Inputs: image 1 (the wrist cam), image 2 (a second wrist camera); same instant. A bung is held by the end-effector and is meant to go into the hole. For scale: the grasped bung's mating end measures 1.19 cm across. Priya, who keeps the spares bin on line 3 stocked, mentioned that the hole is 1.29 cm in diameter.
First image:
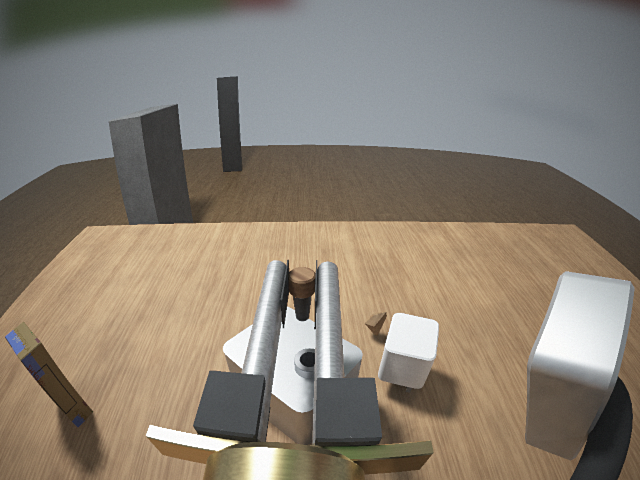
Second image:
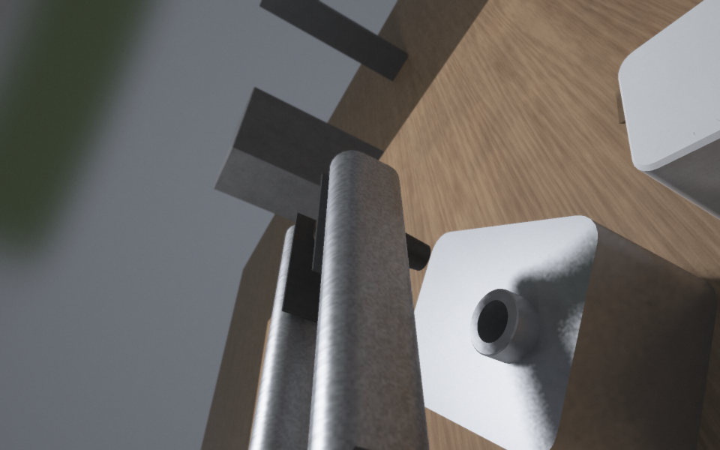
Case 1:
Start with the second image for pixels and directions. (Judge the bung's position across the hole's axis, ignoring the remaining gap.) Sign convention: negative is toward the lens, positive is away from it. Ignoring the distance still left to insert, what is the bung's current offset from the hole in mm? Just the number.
19.9
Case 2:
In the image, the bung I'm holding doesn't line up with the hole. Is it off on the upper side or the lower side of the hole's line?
upper
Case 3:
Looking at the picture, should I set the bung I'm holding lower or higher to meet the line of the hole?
lower
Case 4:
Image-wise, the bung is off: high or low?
High
